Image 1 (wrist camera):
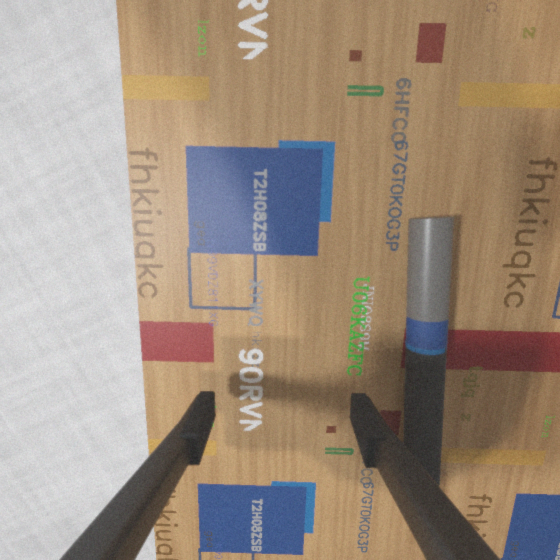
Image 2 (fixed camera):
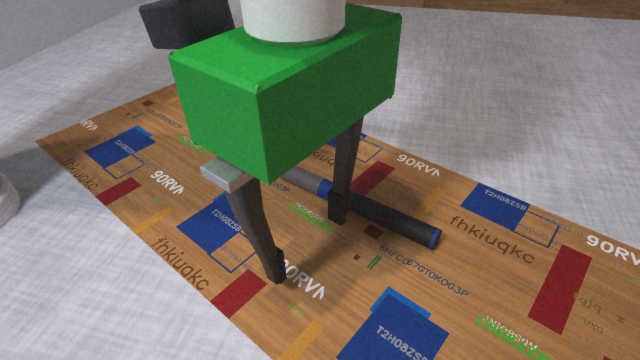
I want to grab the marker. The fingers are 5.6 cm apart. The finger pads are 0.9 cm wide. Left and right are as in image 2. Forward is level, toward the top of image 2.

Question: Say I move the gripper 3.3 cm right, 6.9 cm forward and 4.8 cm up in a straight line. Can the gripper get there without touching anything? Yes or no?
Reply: Yes
